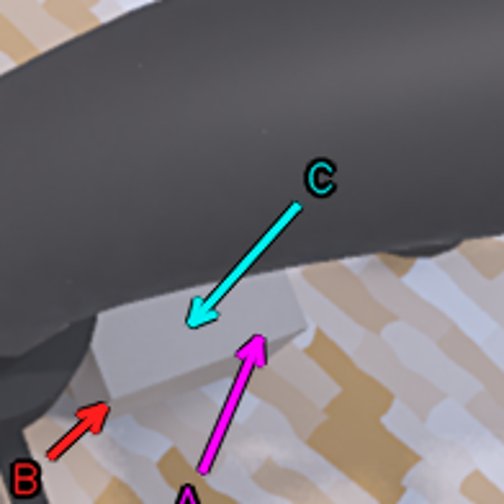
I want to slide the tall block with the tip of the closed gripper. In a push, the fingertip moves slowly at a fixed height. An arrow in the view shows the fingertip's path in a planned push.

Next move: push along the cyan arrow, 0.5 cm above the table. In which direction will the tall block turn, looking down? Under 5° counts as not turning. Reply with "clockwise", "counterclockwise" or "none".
none
